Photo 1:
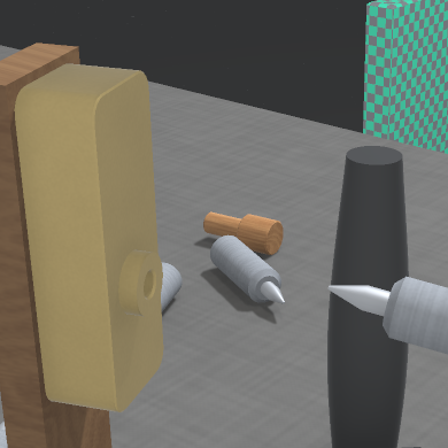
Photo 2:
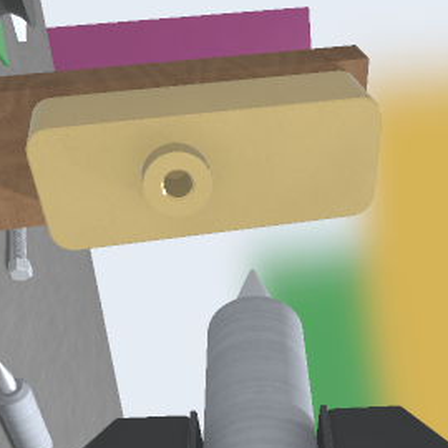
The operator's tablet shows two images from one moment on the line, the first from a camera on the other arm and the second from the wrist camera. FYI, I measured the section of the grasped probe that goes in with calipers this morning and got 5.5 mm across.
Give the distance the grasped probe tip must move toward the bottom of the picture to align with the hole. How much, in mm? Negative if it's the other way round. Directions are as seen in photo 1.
5
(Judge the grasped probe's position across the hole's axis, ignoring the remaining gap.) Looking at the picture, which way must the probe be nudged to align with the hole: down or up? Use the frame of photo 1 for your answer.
Down
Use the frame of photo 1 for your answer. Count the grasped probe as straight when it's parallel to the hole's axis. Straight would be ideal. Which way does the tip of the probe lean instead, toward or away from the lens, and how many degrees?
Toward the lens, 5°
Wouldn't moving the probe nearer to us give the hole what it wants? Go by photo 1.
No
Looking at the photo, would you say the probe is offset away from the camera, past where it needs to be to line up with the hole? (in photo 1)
No
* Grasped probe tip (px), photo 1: (328, 287)
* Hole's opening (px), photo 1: (150, 284)
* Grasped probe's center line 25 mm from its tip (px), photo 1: (439, 318)
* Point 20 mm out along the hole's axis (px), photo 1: (231, 295)
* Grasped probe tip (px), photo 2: (252, 271)
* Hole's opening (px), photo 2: (178, 185)
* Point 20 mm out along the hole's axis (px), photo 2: (188, 232)
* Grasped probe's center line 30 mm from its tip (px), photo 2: (258, 405)
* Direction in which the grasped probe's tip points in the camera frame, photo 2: [-0.04, -0.68, 0.73]
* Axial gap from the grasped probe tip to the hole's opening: 45 mm
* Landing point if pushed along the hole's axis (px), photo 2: (214, 155)
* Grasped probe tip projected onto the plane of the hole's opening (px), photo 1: (137, 261)
